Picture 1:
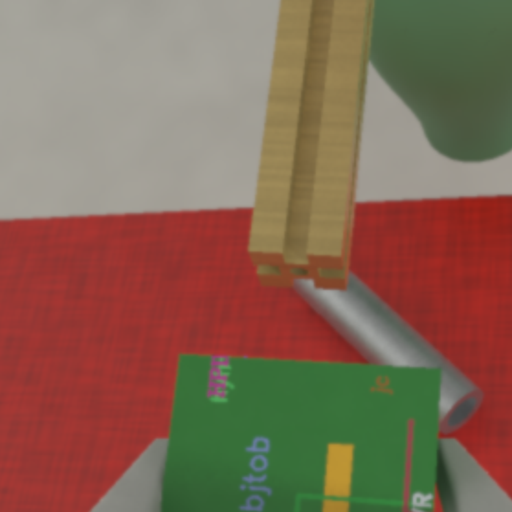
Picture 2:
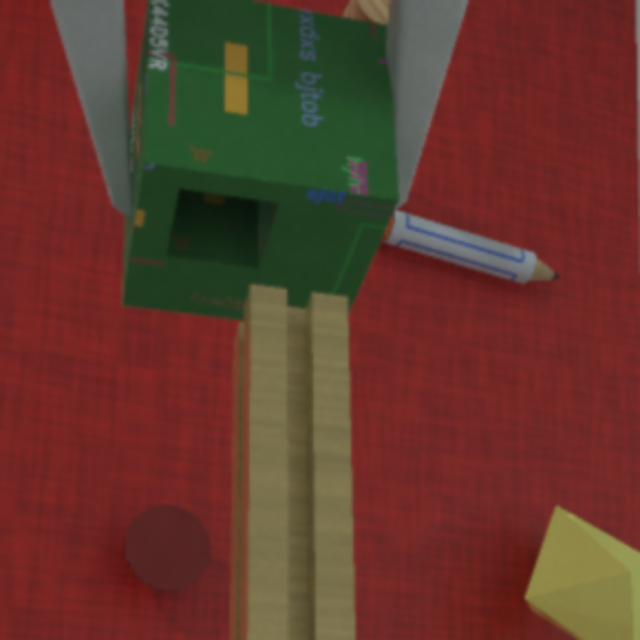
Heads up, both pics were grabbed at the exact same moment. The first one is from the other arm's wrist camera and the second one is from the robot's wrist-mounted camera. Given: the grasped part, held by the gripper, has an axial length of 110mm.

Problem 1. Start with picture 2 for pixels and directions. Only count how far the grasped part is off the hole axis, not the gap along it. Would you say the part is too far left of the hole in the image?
No
